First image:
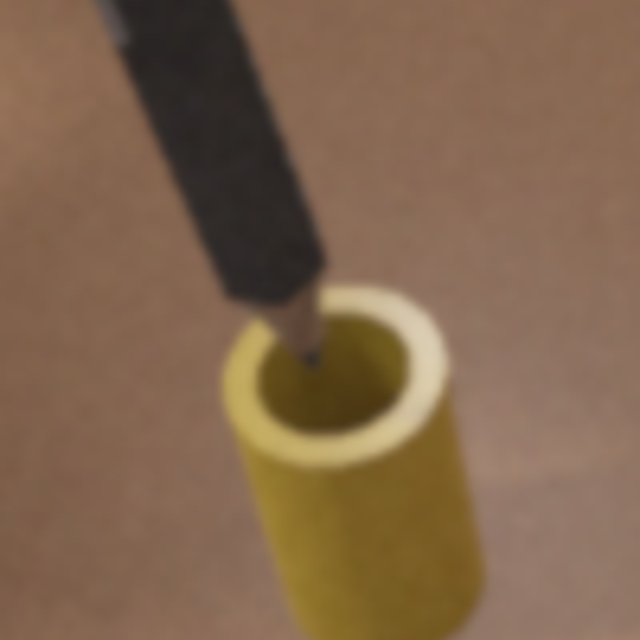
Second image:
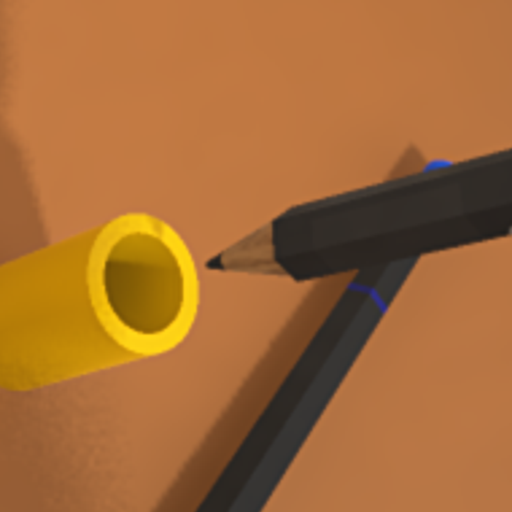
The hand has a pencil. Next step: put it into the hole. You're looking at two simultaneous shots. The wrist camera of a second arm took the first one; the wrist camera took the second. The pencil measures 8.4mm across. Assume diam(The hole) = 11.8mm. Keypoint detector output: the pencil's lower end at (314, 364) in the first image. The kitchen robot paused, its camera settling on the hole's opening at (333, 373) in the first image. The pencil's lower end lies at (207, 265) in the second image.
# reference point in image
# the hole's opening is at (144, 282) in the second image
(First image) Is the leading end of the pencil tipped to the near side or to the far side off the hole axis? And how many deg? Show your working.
If it were straight, the pencil would be seen about 39° from end-on
It's seen about 35° from end-on
Its back end leans 39 - 35 = 4° to the near side, so its leading end points to the far side
So: 4° to the far side
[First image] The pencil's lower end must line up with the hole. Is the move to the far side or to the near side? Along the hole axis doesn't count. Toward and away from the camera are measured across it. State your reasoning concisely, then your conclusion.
The first image: leading end at (314, 364), hole at (333, 373)
The second image: leading end at (207, 265), hole at (144, 282)
Let g be the gap along the axis, d the offset away from the first image's camera, and s the offset to the right in the first image
s ≈ -1.2 mm
In the first image it looks 0.9 mm out along the axis: 0.63 g + 0.78 d = 0.9
In the second image it looks 7.5 mm out along the axis: 0.63 g - 0.76 d - 0.13 s = 7.5
Solving: g = 6.6 mm, d = -4.2 mm
So: far side
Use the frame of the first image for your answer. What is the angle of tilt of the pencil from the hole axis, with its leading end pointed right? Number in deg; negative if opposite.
5
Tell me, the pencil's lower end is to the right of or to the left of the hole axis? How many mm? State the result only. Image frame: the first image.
1.2 mm left
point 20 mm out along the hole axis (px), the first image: (288, 192)
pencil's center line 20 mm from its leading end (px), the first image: (247, 200)
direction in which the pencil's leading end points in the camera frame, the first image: [0.08, 0.43, 0.90]
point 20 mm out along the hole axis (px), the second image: (258, 243)
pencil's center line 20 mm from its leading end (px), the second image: (342, 232)
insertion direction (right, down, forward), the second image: [-0.67, 0.39, 0.63]
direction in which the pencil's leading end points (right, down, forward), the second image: [-0.75, 0.33, 0.57]
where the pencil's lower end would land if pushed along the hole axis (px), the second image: (172, 277)
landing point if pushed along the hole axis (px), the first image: (329, 421)
